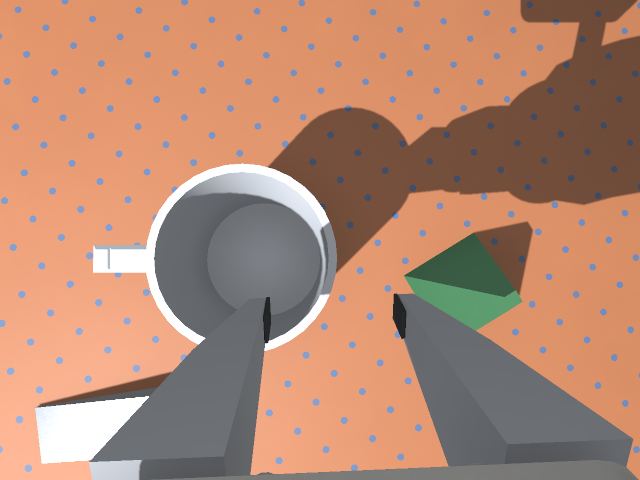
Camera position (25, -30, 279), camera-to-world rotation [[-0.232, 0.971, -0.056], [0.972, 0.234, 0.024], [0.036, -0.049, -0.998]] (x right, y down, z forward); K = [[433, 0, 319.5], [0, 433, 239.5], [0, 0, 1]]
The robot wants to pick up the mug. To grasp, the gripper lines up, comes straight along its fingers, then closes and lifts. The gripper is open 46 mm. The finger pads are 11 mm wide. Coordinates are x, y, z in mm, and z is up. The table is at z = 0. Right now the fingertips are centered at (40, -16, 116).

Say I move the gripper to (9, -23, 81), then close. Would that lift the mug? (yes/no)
yes

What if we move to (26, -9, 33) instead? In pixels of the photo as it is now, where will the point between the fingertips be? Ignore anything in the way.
(340, 271)

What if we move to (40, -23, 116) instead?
(312, 303)

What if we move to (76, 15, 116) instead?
(390, 424)

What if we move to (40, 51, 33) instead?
(437, 319)
